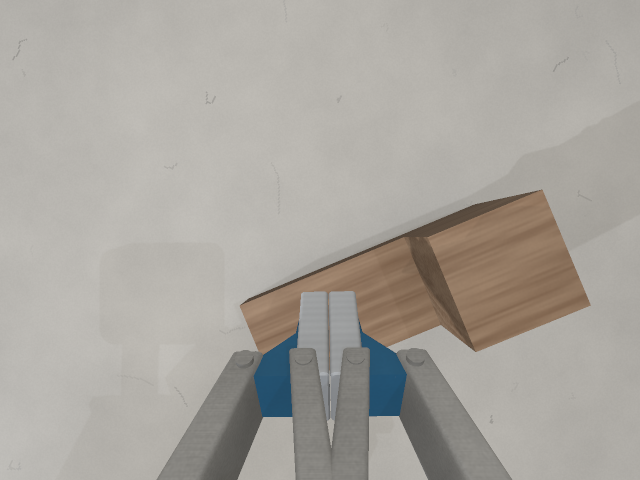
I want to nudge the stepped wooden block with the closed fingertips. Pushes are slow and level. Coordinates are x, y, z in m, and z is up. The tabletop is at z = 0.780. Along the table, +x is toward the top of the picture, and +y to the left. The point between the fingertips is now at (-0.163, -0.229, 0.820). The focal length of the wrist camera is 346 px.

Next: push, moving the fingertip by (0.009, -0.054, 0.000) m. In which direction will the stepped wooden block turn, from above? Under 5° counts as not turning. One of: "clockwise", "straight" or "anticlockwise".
straight

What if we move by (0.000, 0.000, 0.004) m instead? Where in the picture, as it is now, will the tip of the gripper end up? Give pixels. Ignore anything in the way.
(328, 317)

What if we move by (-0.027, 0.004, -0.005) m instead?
(316, 387)

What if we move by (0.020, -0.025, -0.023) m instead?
(391, 252)
